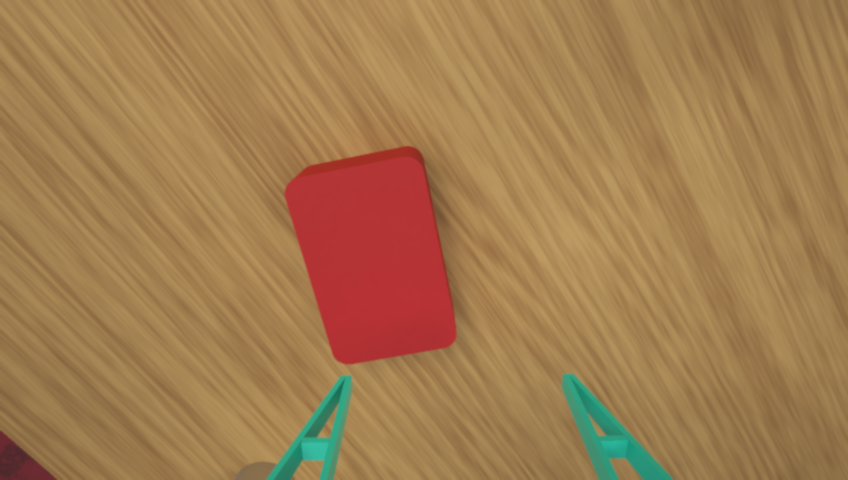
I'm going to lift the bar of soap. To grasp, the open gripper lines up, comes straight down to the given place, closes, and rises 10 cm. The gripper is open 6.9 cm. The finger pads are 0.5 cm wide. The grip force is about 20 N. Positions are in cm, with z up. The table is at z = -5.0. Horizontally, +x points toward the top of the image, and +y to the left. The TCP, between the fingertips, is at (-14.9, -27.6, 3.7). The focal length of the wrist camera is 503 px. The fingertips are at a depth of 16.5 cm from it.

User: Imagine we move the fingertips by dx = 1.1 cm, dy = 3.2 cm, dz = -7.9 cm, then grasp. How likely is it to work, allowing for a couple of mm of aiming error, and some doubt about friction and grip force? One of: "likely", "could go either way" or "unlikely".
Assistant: likely

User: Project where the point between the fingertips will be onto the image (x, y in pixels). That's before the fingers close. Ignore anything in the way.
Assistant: (378, 261)
